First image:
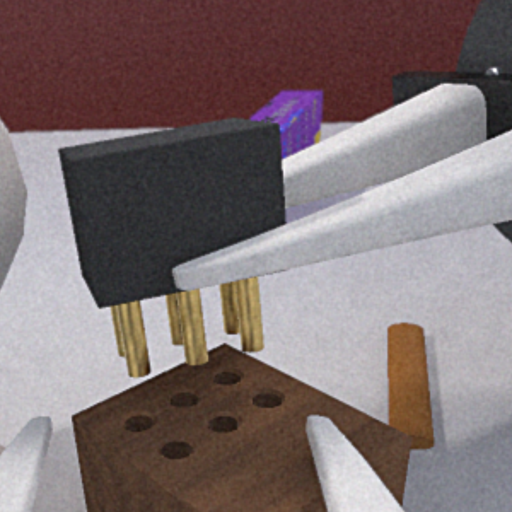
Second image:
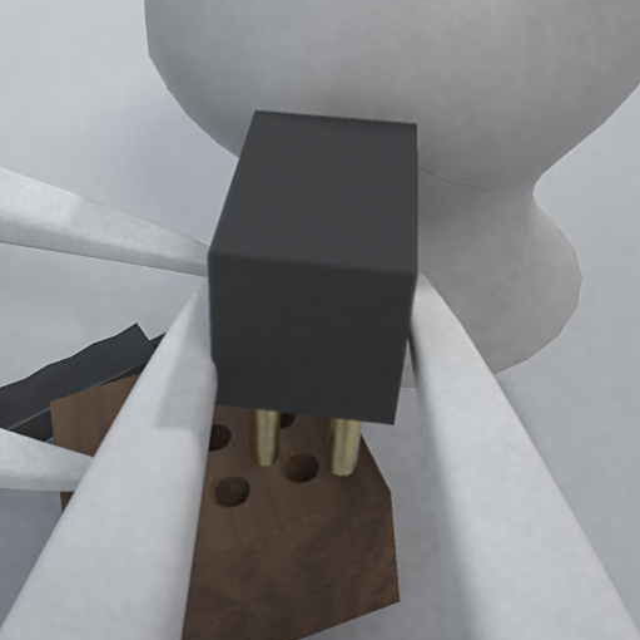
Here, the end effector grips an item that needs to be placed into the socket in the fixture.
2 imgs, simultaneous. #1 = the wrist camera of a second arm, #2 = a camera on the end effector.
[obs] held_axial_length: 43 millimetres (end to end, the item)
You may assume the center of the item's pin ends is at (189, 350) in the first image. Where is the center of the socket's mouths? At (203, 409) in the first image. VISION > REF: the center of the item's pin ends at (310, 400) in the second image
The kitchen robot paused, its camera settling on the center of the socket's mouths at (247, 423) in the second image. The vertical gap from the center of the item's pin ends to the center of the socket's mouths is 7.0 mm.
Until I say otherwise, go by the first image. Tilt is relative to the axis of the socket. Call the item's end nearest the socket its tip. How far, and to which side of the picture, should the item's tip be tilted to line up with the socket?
4° to the left
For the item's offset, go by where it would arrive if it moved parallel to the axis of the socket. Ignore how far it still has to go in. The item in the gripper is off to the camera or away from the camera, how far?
Away from the camera, 12 mm.
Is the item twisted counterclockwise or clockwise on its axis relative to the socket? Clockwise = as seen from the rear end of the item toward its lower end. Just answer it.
clockwise
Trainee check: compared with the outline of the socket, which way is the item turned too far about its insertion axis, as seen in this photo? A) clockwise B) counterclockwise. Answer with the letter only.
A
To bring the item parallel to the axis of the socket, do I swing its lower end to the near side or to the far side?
far side
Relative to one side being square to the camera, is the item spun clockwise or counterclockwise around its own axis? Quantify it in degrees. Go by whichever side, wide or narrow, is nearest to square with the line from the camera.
counterclockwise, 12°
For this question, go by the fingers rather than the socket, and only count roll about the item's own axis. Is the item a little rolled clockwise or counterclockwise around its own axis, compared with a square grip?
clockwise
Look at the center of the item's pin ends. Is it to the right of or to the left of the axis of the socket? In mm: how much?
left, 2 mm
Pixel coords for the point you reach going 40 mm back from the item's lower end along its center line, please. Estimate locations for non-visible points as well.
(163, 155)
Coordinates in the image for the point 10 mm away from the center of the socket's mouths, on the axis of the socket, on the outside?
(201, 366)
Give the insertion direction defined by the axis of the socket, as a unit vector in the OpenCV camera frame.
[0.08, 0.84, 0.54]
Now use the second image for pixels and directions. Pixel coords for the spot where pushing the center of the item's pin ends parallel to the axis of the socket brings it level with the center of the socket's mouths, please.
(314, 428)
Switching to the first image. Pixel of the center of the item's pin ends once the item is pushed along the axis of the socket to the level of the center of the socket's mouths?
(190, 379)
